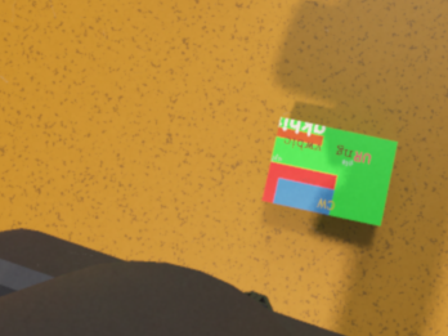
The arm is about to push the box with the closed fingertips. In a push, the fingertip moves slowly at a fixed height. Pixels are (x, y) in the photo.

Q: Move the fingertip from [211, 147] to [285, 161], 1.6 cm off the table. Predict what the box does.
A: It slides along with almost no turn.
